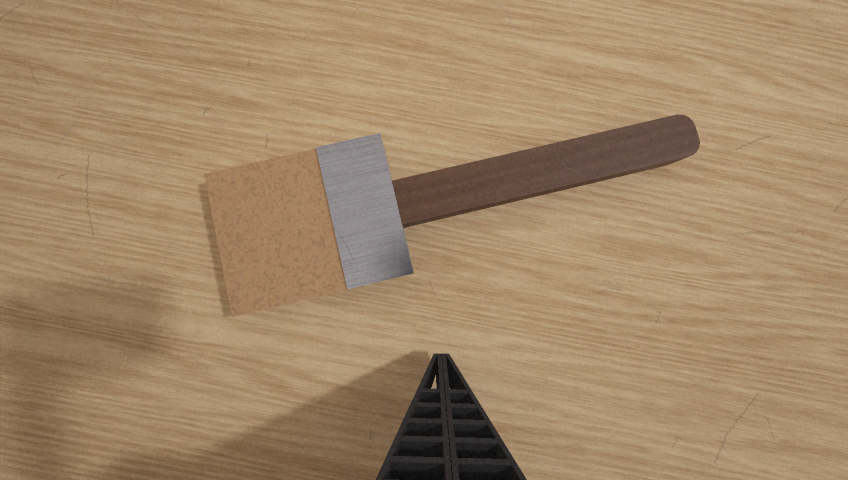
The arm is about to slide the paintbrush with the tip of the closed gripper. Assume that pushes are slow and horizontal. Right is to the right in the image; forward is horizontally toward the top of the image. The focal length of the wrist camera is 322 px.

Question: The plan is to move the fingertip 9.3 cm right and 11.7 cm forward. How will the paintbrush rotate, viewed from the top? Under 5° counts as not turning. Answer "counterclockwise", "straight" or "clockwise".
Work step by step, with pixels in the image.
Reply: The push goes from (440, 363) to (659, 79).
In the image, it goes mostly up.
The center of mass is at (402, 204).
The push's line passes right of the center of mass.
Pushing up, right of the center of mass, turns it counterclockwise.
Answer: counterclockwise
